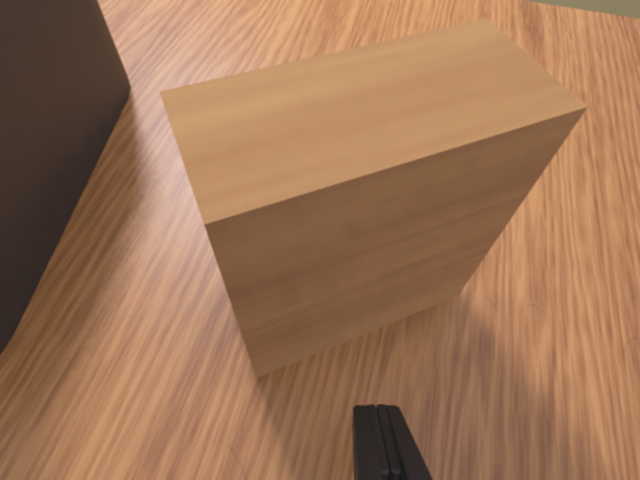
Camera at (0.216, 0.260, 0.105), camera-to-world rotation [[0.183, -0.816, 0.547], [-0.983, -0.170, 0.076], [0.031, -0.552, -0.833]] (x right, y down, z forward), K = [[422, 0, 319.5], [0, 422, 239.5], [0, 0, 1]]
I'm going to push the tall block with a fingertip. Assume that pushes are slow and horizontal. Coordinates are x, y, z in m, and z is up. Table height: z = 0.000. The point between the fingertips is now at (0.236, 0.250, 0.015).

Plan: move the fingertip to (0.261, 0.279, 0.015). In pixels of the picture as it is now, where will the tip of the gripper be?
(265, 282)

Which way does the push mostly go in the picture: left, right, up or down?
up

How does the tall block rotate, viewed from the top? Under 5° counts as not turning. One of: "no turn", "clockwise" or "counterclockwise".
clockwise

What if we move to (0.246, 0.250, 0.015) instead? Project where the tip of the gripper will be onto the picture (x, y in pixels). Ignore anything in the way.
(380, 365)

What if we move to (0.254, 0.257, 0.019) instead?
(350, 317)
